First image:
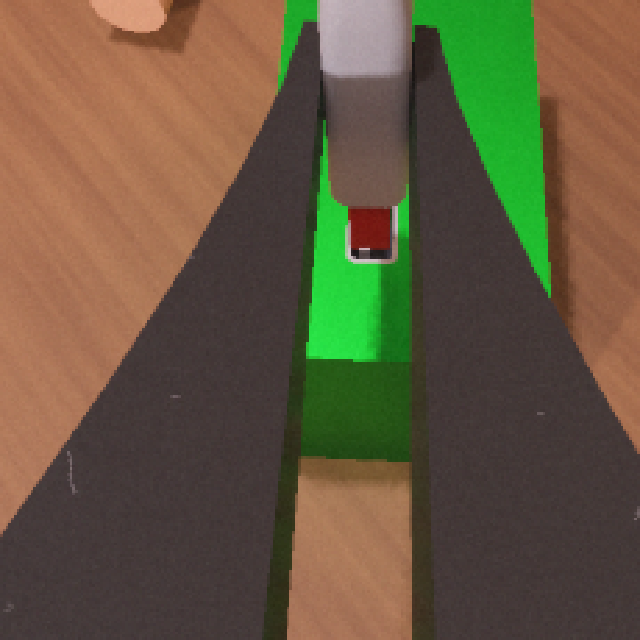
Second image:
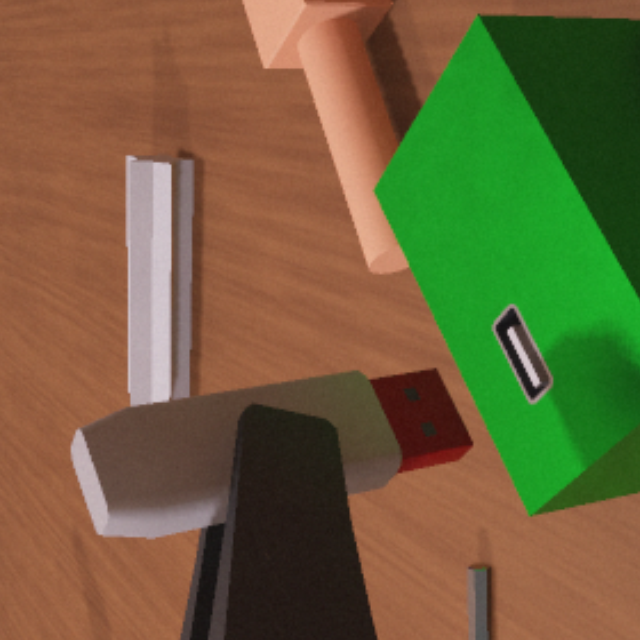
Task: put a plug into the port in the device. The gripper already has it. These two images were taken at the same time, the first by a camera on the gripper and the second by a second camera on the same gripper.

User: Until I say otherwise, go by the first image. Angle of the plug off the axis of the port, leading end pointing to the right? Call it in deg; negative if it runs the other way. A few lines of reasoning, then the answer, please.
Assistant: Leading end at (371, 201)
30 mm back along its center line: (368, 53)
If it were straight, that would be at (373, 49)
The difference has a component of 4.9 px to the left
At about 10.22 px/mm, that's 4.9 / 10.22 = 0.5 mm
Its back end leans asin(0.5 / 30) = 1° that way, so its leading end points to the right
Answer: 1
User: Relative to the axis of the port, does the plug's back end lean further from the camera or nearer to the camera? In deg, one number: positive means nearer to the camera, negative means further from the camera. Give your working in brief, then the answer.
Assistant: Leading end at (371, 201)
30 mm back along its center line: (368, 53)
If it were straight, that would be at (373, 49)
The difference has a component of 4.4 px nearer to the camera
At about 8.41 px/mm, that's 4.4 / 8.41 = 0.5 mm
Its back end leans asin(0.5 / 30) = 1° that way, so its leading end points further from the camera
Answer: 1
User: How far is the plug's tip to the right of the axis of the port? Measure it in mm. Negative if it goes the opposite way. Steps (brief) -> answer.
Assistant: Leading end at (371, 201), port at (373, 212)
Gap along the axis ≈ 16.3 mm
Pushed straight in, it lands at (370, 266)
Its miss has a component of 2.0 px to the left
Scale that way ≈ 7.97 px/mm
Offset = 2.0 / 7.97 = 0.3 mm
Answer: -0.3
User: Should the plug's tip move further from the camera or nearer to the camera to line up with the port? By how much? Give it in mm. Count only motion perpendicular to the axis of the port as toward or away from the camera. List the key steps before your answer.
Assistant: The first image: leading end at (371, 201), port at (373, 212)
The second image: leading end at (448, 413), port at (522, 353)
Let g be the gap along the axis, d the offset away from the first image's camera, and s the offset to the right in the first image
s ≈ -0.3 mm
In the first image it looks 1.3 mm out along the axis: 0.48 g + 0.88 d = 1.3
In the second image it looks 10.2 mm out along the axis: 0.77 g + 0.32 d - 0.56 s = 10.2
Solving: g = 16.1 mm, d = -7.3 mm
Answer: 7.3 mm further
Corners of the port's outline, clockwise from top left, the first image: (354, 167), (394, 169), (392, 259), (350, 258)
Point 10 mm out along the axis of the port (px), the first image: (373, 172)
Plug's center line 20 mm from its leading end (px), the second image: (317, 438)
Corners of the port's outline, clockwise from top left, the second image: (512, 305), (551, 381), (531, 401), (494, 327)
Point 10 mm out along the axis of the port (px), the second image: (464, 361)
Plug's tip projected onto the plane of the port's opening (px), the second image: (544, 398)
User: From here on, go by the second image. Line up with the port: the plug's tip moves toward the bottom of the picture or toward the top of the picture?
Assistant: Up
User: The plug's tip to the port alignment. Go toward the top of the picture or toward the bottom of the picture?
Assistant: Up
